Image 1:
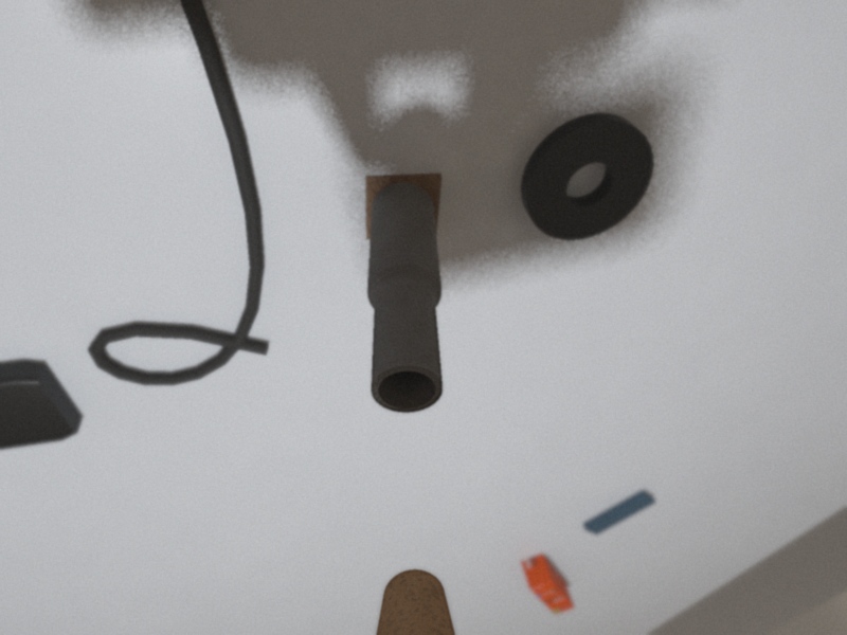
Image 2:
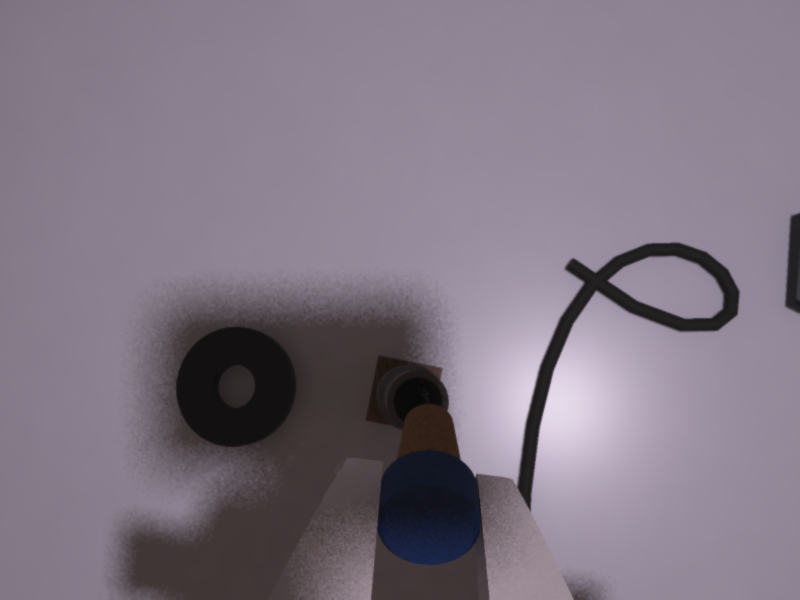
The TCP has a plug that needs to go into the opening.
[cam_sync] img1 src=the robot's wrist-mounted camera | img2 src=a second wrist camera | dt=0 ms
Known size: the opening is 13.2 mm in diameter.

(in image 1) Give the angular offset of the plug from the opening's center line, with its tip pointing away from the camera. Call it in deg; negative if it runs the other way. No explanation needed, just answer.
32.0

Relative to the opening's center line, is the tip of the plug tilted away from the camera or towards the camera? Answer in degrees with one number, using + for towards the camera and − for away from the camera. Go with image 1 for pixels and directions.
-32.0

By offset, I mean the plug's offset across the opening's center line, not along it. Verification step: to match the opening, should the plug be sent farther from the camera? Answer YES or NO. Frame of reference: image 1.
YES

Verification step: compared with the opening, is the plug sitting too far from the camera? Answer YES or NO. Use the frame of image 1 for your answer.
NO
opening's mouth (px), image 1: [407, 390]
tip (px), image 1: [414, 597]
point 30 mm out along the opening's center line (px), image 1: [410, 511]
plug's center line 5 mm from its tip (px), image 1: [414, 619]
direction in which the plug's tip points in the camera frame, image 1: [-0.04, -0.18, 0.98]
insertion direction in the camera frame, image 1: [-0.04, -0.67, 0.74]
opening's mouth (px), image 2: [418, 401]
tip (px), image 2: [428, 424]
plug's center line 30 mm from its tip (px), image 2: [428, 526]
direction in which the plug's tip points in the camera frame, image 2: [0.04, -0.43, 0.90]
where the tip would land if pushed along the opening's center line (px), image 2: [415, 413]
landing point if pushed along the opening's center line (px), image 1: [408, 381]

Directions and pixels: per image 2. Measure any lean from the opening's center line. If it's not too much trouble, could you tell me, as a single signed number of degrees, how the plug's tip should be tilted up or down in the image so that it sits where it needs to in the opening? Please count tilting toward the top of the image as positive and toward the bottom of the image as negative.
-31.7°

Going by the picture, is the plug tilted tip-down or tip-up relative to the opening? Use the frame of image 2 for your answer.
tip-up
